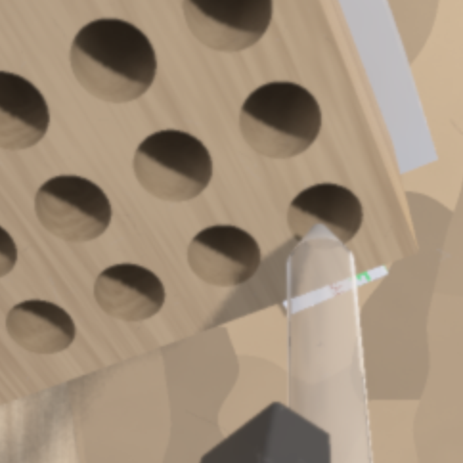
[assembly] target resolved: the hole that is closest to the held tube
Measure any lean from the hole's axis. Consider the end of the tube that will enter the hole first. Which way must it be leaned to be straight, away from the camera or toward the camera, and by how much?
Away from the camera, 3°

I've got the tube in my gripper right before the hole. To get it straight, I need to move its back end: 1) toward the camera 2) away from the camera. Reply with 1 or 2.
1

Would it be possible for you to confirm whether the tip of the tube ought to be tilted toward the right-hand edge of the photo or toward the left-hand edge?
It ought to be tilted toward the left-hand edge.

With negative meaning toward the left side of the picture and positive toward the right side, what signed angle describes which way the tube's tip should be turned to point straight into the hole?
-2°

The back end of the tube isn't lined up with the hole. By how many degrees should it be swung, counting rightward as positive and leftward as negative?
+2°

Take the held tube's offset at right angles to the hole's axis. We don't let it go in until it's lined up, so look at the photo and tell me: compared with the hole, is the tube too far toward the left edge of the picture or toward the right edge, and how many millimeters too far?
Toward the left edge, 1.3 mm
